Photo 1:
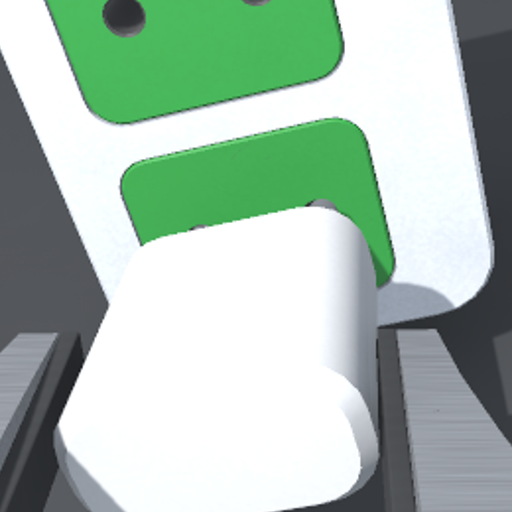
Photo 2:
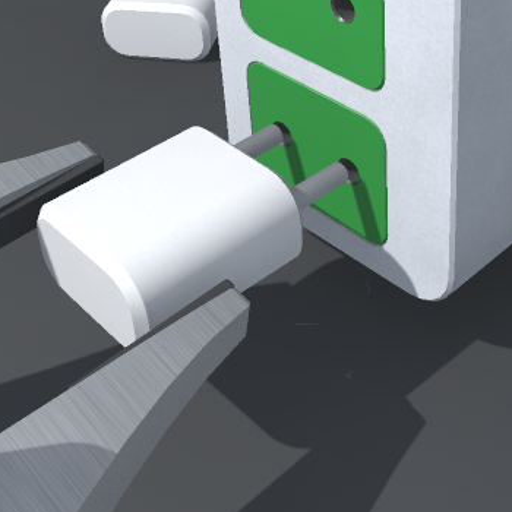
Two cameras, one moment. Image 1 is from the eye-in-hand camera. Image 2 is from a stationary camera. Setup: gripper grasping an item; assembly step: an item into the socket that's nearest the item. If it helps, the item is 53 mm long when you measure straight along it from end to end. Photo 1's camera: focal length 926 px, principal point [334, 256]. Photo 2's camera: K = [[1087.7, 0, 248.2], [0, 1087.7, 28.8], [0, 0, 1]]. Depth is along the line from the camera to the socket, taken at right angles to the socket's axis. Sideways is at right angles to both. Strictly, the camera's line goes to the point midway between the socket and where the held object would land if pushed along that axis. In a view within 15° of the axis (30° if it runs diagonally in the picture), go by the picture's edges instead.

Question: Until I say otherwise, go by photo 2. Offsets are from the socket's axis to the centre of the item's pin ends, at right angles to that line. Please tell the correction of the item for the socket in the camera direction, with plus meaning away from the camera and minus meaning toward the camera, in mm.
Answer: +2 mm

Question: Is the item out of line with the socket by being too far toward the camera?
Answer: Yes

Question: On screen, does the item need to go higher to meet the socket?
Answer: No

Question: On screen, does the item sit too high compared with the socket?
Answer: Yes

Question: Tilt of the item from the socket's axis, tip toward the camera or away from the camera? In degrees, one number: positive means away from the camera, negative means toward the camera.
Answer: -1.3

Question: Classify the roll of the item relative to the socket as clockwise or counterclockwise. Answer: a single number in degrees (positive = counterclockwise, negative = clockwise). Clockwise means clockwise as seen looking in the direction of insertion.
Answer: 1.1

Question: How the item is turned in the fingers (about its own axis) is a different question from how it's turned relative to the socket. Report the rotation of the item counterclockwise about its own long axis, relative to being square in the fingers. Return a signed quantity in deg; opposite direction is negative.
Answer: 14.0
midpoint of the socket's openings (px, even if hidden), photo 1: [261, 229]
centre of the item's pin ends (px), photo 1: [263, 223]
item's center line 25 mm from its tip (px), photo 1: [244, 313]
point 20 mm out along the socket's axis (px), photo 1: [252, 297]
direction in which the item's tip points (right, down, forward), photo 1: [0.03, -0.50, 0.86]
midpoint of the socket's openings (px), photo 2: [314, 152]
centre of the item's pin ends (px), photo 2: [309, 151]
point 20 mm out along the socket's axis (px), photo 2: [241, 198]
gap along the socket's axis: 3 mm
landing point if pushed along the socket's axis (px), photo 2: [318, 145]
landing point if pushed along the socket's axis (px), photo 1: [264, 215]
